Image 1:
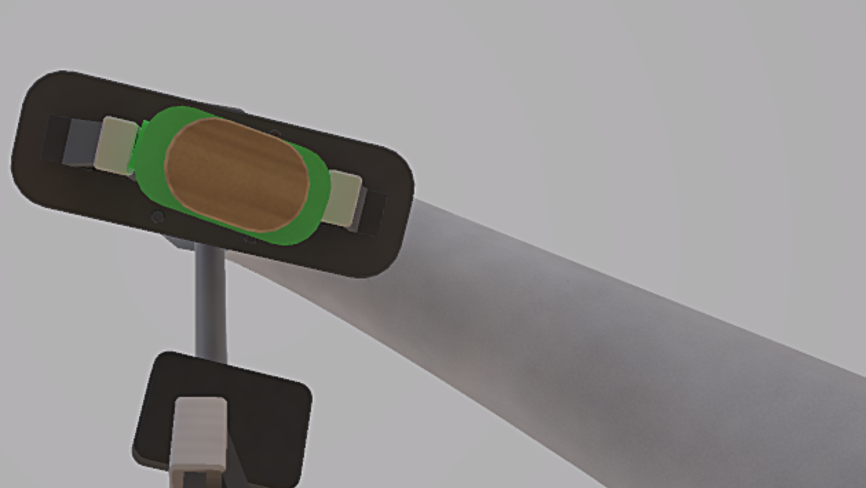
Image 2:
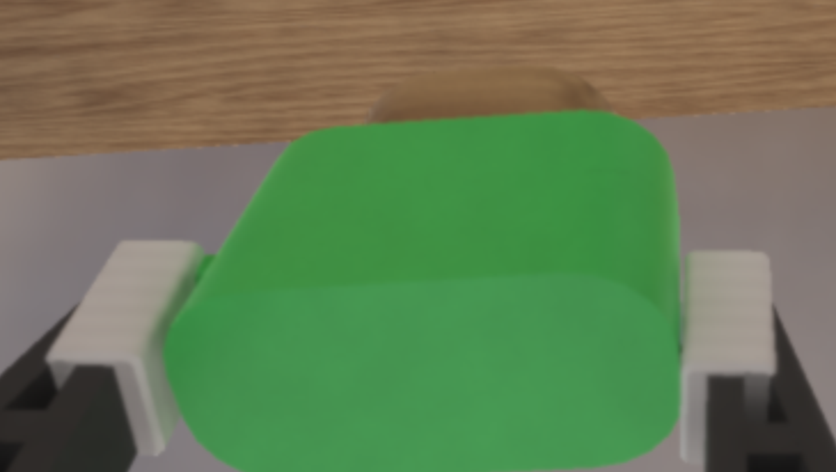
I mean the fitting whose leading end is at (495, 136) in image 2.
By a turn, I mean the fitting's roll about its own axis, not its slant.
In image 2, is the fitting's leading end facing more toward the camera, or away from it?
Away
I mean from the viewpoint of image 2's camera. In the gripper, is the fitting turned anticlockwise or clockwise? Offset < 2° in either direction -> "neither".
Anticlockwise
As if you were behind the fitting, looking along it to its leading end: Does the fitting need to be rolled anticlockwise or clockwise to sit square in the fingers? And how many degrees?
6° clockwise
